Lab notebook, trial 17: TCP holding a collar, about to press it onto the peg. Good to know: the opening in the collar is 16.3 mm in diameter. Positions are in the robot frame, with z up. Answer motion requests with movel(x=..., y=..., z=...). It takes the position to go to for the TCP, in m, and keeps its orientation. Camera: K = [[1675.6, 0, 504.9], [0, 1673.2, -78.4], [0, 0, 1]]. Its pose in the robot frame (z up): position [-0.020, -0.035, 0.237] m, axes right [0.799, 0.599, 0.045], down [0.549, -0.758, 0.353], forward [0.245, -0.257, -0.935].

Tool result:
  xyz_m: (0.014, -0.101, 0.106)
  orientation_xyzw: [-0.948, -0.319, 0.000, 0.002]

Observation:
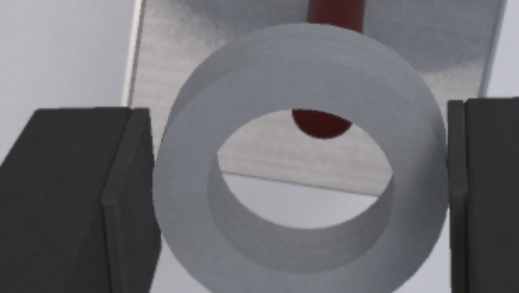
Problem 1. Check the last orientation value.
[-0.948, -0.319, 0.000, 0.002]

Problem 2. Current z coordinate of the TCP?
0.106 m
